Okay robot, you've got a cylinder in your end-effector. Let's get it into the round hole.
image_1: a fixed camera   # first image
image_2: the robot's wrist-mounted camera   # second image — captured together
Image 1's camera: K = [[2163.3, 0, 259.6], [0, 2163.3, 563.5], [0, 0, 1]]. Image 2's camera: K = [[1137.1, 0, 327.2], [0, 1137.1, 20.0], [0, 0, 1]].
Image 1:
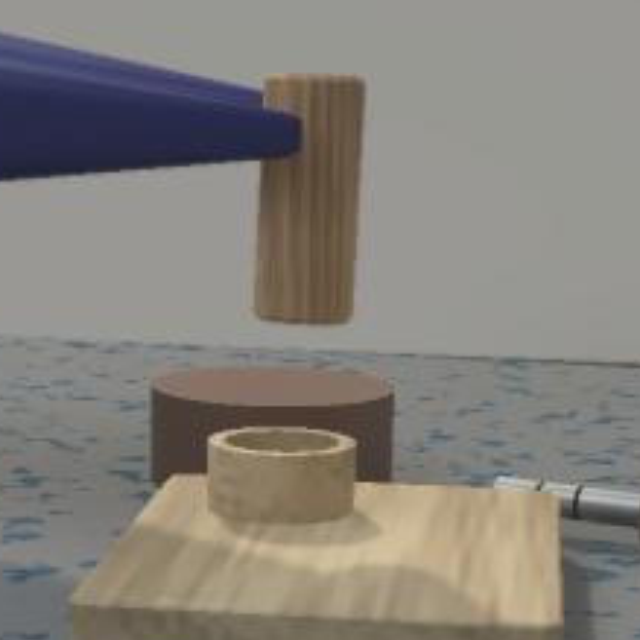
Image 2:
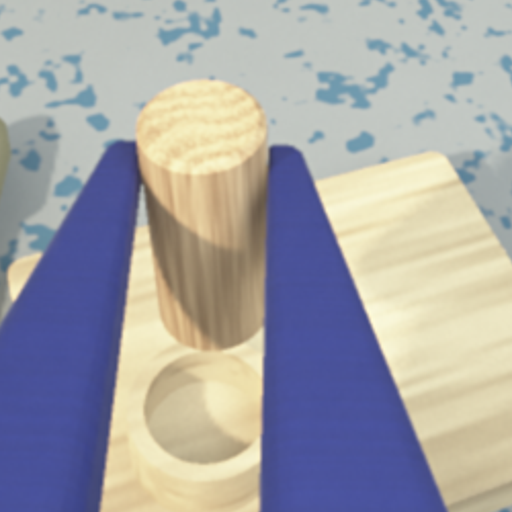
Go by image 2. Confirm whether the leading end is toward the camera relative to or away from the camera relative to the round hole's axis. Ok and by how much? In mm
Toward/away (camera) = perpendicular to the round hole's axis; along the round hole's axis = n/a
Away, 3.8 mm

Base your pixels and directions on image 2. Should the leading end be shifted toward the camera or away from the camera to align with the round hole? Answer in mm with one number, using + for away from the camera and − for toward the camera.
-3.8

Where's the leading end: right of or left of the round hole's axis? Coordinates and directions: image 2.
Right

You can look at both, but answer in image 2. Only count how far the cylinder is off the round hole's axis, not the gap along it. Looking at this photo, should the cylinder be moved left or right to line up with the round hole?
It should be moved left.

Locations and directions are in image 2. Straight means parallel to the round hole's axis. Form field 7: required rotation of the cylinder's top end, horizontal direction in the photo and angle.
Right, 3°

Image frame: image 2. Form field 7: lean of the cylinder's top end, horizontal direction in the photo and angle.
Left, 3°
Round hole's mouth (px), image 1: (282,441)
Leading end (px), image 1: (302,320)
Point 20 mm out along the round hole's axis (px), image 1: (284,321)
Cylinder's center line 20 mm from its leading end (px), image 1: (309,197)
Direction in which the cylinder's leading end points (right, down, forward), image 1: [-0.05, 0.98, 0.20]
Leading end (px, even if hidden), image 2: (215,307)
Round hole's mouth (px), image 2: (206,405)
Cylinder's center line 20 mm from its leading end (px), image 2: (208,219)
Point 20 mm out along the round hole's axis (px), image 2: (206,331)
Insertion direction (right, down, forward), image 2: [-0.07, 0.75, 0.65]
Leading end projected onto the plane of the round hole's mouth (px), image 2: (215,383)
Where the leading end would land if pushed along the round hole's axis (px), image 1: (299,444)

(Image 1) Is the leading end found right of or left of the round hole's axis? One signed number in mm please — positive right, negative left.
2.9

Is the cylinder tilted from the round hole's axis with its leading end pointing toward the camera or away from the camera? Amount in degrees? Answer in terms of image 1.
Toward, 2°

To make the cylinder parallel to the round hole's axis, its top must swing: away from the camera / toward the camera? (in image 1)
Toward
